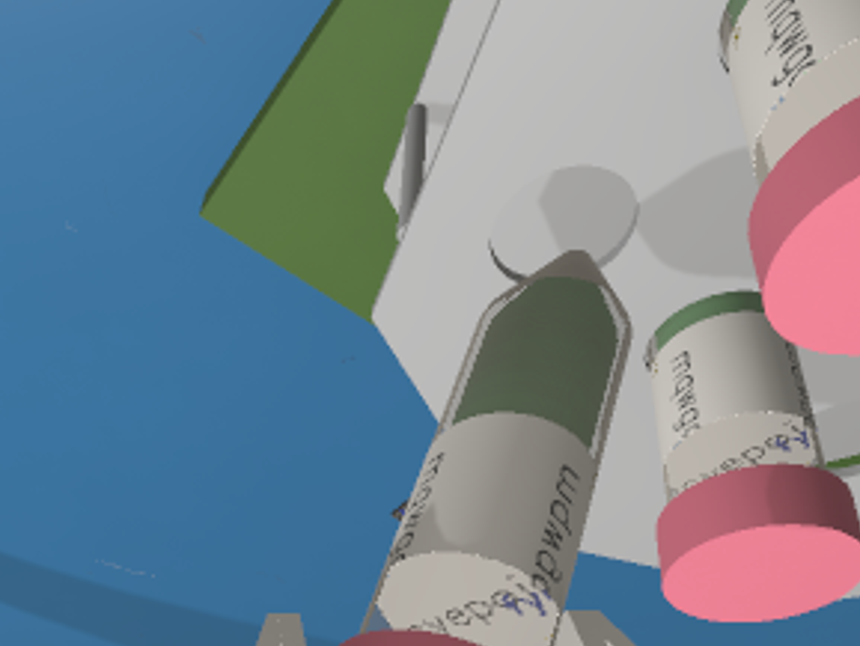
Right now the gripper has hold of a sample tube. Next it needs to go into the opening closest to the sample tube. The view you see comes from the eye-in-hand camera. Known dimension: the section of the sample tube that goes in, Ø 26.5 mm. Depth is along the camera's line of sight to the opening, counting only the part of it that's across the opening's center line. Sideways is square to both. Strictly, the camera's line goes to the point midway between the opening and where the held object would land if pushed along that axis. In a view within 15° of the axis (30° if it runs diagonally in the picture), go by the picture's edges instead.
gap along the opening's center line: 17.8 mm
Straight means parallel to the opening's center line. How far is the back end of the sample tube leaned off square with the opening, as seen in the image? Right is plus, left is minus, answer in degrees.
-12°
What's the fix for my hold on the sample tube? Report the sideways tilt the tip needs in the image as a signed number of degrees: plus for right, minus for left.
-12°
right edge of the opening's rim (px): [638, 209]
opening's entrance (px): [561, 230]
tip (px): [573, 264]
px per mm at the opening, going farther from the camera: 4.1
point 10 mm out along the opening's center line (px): [563, 260]
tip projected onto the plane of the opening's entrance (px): [569, 210]
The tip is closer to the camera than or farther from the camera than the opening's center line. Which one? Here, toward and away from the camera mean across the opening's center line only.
closer
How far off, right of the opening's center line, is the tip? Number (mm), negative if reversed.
1.8
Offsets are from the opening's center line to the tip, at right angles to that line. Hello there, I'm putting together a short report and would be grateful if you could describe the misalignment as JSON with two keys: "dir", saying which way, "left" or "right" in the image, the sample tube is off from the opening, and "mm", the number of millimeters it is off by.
{"dir": "right", "mm": 1.8}
